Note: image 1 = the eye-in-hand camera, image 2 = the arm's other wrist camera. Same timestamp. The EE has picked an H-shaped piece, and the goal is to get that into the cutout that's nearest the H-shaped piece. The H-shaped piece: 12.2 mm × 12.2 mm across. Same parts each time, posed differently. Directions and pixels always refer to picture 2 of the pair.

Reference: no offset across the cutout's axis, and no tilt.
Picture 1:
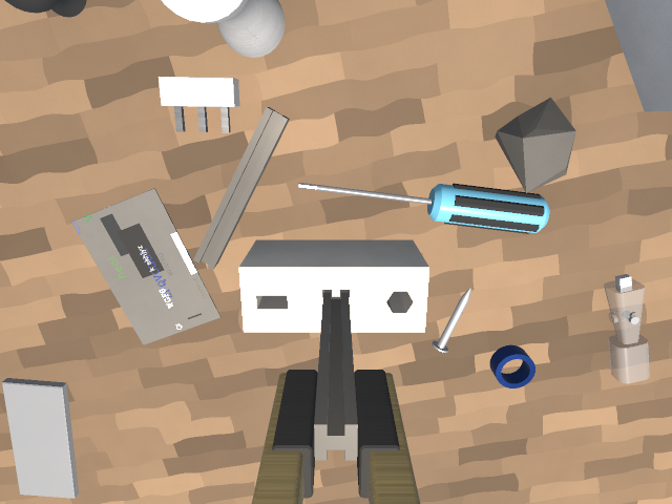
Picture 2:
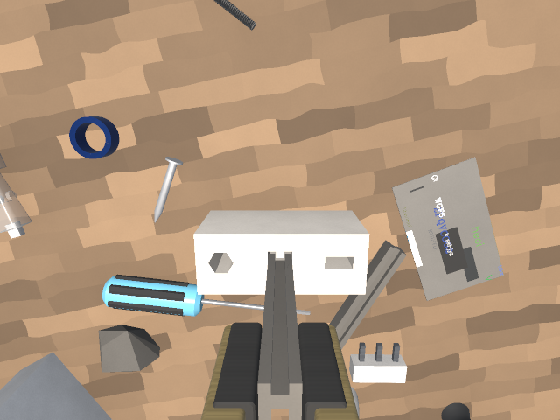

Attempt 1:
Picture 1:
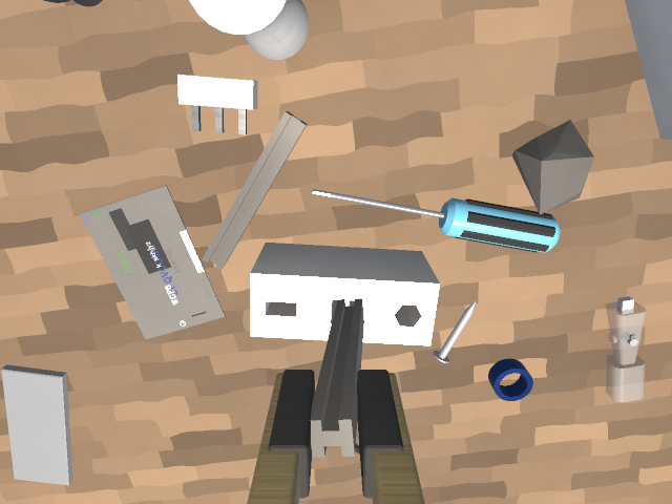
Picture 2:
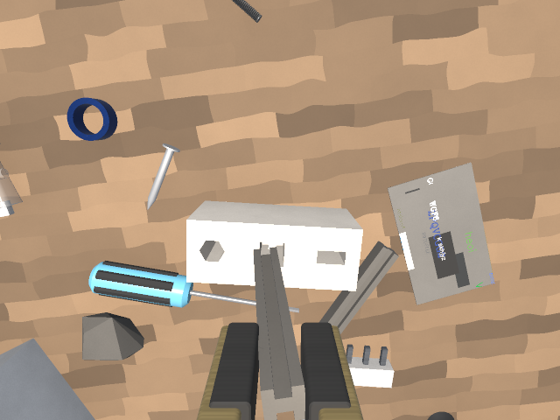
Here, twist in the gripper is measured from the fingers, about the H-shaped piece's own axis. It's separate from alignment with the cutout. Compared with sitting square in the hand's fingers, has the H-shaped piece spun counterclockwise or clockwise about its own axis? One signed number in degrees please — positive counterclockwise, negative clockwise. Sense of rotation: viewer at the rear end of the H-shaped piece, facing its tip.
5

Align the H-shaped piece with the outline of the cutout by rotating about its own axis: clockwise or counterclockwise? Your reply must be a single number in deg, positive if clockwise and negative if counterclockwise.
9

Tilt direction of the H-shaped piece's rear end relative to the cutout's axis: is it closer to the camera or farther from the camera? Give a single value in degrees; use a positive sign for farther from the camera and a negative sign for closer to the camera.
4

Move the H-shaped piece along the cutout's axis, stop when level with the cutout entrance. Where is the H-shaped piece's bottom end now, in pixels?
(266, 257)

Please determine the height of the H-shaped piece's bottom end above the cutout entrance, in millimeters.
1
